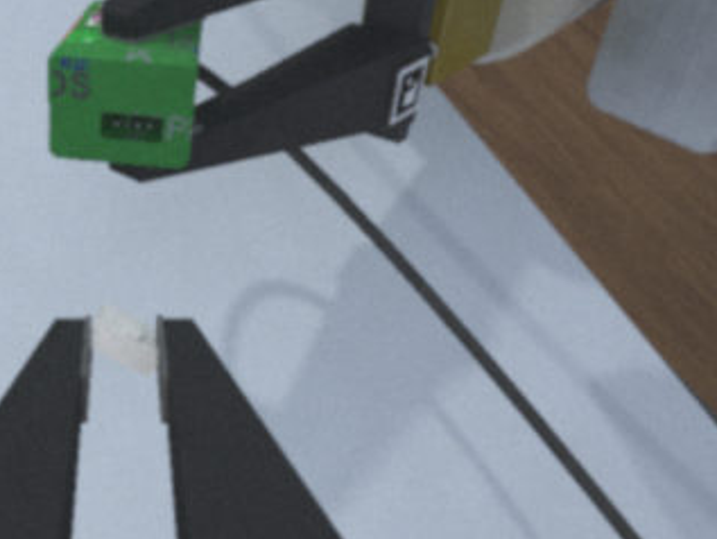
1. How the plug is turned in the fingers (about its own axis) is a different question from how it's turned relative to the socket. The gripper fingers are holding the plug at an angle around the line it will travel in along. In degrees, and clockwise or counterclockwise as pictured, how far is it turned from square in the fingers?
27 degrees, clockwise

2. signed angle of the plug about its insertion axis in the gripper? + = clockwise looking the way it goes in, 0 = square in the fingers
+27°

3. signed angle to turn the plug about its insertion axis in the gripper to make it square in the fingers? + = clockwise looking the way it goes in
-27°

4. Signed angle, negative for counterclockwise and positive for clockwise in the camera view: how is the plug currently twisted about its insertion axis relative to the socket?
23°

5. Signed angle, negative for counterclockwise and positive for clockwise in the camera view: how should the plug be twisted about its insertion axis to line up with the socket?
-23°

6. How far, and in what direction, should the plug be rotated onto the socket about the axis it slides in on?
23 degrees counterclockwise

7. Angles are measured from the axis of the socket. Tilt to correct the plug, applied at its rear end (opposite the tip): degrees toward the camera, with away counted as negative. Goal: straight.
-19°

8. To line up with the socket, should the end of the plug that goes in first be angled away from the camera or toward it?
toward

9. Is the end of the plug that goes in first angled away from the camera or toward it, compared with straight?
away

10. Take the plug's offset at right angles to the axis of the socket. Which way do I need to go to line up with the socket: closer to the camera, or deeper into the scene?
Closer to the camera.

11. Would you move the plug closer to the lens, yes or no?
Yes

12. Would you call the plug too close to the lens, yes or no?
No
